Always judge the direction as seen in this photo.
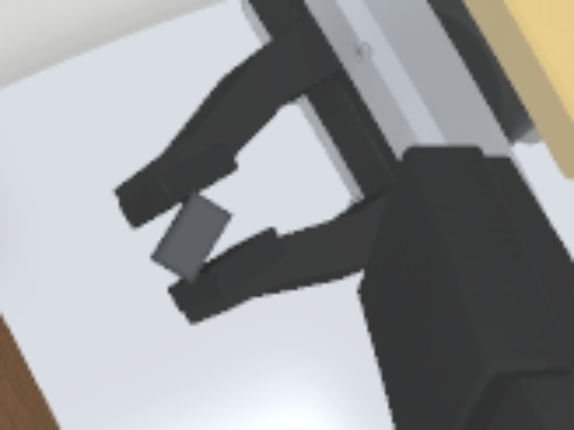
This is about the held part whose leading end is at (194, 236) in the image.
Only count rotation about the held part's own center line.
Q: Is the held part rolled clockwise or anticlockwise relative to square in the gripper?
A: anticlockwise
